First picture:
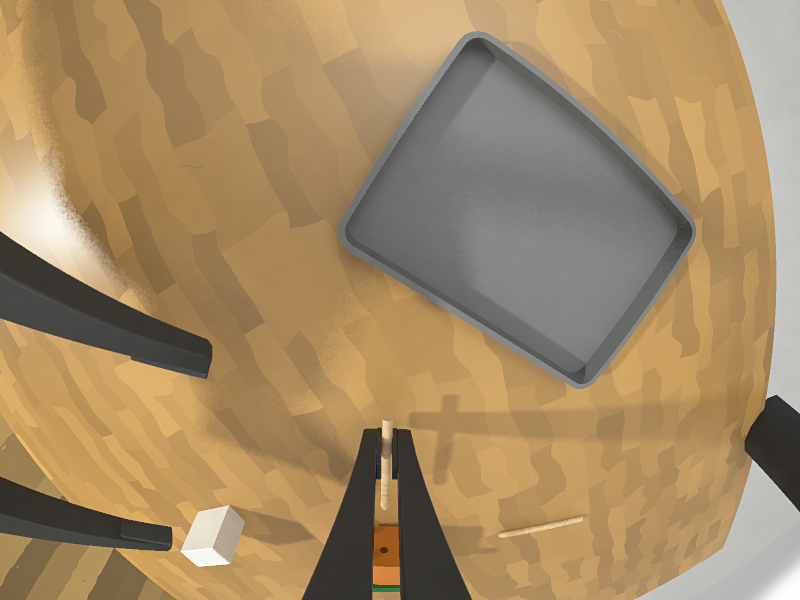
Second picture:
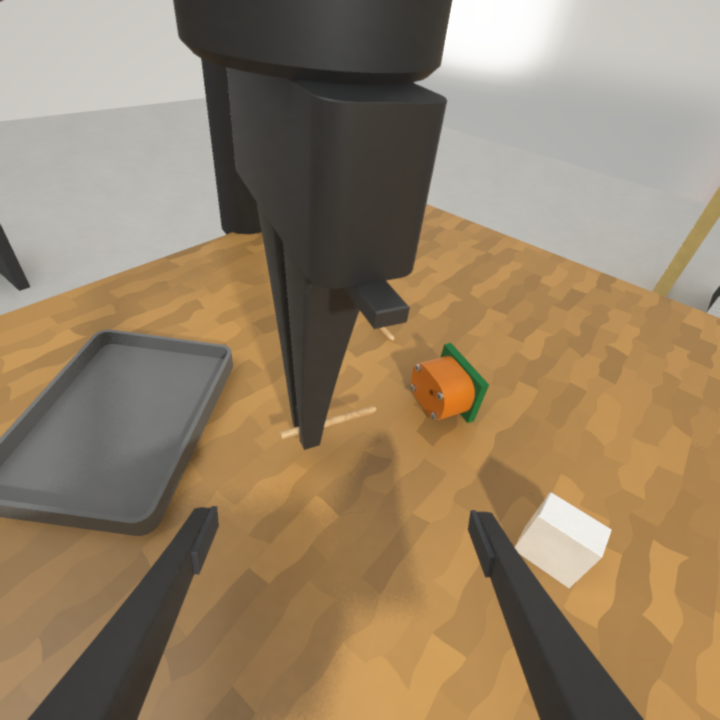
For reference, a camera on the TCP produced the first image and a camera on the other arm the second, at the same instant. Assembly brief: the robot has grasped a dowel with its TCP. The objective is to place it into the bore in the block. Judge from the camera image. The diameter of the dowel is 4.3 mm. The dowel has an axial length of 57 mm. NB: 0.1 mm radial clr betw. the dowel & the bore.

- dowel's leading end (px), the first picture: (385, 508)
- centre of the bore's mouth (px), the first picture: (384, 550)
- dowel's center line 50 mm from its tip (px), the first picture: (387, 431)
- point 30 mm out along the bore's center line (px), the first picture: (384, 518)
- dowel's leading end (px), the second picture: (375, 408)
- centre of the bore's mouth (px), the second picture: (431, 392)
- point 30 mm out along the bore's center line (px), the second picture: (388, 405)
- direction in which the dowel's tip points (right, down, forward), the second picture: [0.90, -0.21, 0.37]
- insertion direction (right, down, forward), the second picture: [0.90, -0.21, 0.37]
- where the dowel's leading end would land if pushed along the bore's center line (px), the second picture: (431, 392)
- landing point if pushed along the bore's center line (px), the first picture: (384, 550)
